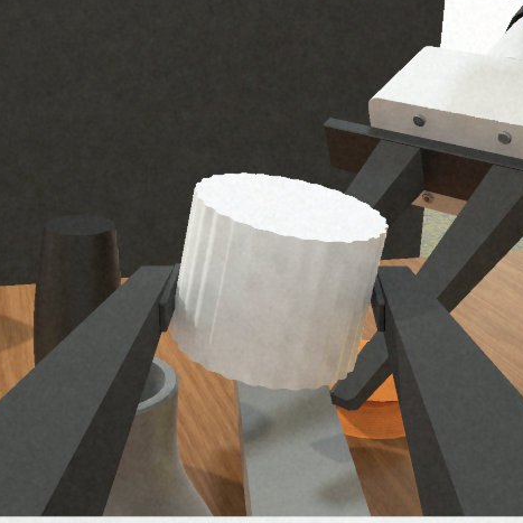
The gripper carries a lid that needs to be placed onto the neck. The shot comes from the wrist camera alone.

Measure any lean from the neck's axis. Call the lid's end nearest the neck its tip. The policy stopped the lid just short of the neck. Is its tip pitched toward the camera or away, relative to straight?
Its tip is pitched away from the camera.

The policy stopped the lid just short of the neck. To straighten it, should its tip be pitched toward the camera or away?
Its tip should be pitched toward the camera.

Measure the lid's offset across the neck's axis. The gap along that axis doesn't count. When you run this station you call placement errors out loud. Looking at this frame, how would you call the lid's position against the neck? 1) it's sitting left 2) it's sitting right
2

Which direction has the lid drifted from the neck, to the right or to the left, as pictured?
It has drifted to the right.

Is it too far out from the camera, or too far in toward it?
Too far in toward the camera, 5.6 mm.

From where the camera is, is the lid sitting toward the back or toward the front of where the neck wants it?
front

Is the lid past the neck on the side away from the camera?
No

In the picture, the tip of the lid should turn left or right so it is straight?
right
